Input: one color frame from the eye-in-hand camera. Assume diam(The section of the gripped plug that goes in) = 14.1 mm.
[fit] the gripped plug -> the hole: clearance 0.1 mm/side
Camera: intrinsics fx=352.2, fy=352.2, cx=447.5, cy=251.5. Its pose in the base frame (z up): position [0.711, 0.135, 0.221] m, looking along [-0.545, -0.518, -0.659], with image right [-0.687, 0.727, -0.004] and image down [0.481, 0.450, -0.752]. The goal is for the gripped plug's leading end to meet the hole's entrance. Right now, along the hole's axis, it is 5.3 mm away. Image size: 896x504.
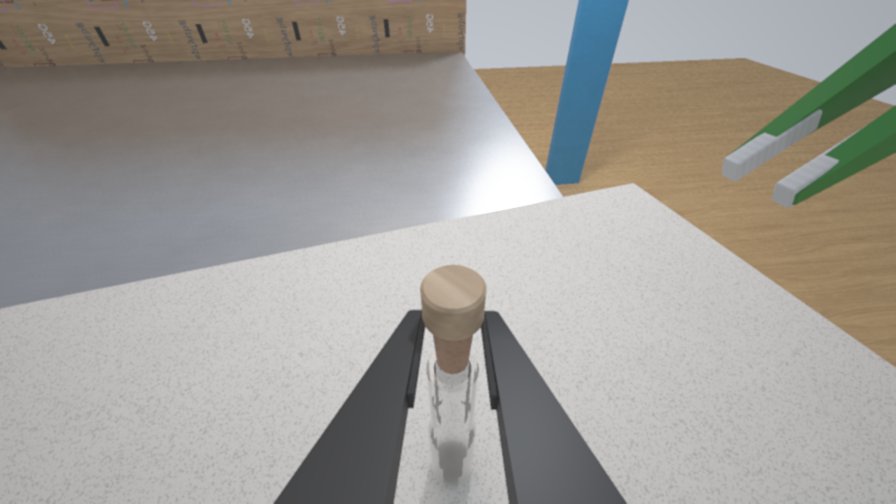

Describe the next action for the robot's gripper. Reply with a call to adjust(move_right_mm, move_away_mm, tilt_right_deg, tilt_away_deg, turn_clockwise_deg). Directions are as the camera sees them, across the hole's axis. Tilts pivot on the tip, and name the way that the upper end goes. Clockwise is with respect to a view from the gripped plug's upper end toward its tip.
adjust(0.0, -0.1, 0, 0, 0)
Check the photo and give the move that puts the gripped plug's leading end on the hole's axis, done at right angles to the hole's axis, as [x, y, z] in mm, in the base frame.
[0.1, 0.1, 0.0]
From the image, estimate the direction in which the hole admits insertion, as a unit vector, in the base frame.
[0.00, 0.00, -1.00]
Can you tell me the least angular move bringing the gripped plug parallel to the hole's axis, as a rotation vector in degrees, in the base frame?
[0, 0, 0]
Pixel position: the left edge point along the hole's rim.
(433, 367)
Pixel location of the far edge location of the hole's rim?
(452, 351)
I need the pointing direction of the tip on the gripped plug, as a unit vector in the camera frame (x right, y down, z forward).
[0.00, 0.75, 0.66]
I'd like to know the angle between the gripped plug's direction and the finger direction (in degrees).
69.0
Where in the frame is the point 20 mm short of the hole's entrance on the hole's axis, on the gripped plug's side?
(452, 336)
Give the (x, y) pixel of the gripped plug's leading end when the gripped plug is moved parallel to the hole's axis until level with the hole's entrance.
(452, 367)
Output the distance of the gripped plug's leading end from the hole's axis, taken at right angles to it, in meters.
0.000
